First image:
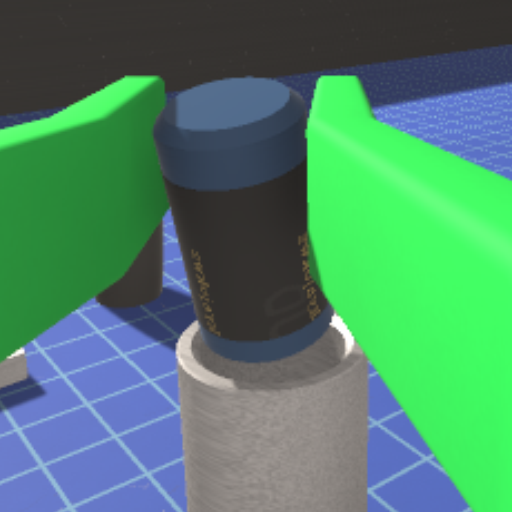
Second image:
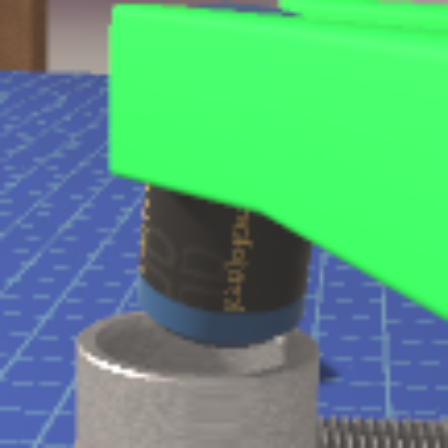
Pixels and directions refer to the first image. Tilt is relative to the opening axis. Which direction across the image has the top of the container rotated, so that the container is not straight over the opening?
Left
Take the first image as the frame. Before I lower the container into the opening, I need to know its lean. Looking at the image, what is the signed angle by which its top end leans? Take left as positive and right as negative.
7°
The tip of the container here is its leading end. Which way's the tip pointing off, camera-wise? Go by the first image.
Away from the camera.
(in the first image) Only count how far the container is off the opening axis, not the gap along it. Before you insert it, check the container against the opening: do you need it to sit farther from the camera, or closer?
Farther
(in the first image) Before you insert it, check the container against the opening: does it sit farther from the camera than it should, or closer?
Closer
